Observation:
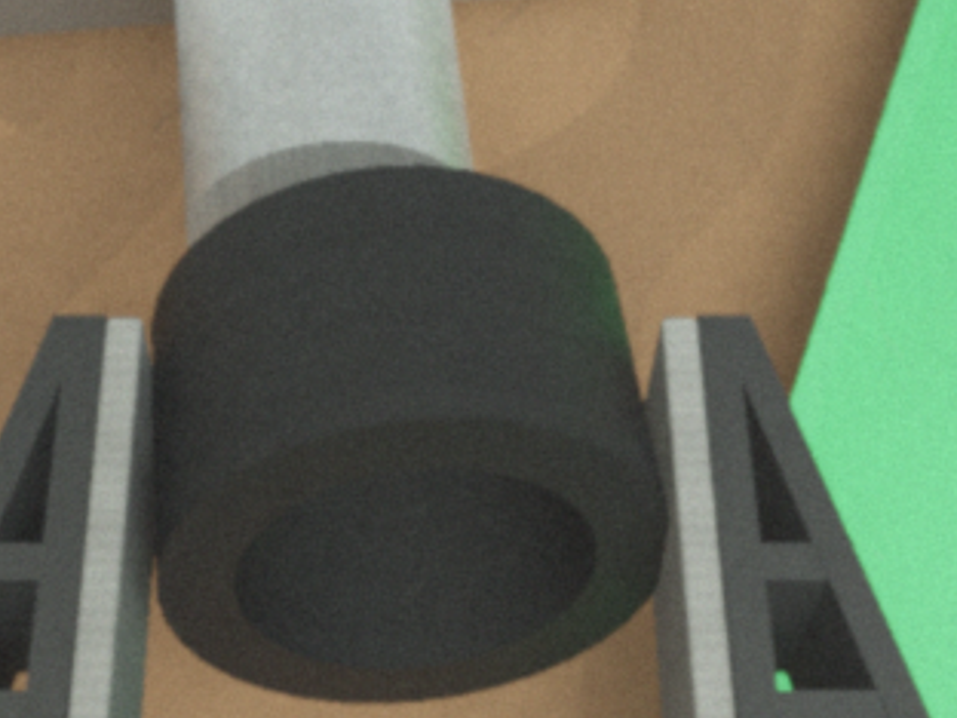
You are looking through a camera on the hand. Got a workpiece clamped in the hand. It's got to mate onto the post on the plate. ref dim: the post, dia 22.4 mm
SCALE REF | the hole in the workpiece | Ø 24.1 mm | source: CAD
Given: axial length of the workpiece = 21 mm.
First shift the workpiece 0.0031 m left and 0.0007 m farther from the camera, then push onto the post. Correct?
Not yet. Tilt the workpiece's back end 9° farther from the camera, pivoting on its leading end. Then make that move, and guide it straight on.
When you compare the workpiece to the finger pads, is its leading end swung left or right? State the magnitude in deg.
6° left
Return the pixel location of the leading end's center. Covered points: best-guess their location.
(385, 326)
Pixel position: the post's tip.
(333, 228)
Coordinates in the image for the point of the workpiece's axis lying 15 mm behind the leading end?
(406, 494)
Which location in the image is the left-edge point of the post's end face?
(187, 243)
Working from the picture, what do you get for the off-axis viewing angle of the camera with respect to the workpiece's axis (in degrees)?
50
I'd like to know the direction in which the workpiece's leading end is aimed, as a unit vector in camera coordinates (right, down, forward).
[-0.10, -0.75, 0.65]
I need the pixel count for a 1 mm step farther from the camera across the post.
7.3
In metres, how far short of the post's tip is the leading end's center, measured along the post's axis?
0.0095 m
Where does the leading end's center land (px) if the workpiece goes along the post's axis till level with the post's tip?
(373, 219)
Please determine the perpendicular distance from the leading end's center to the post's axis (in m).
0.0032
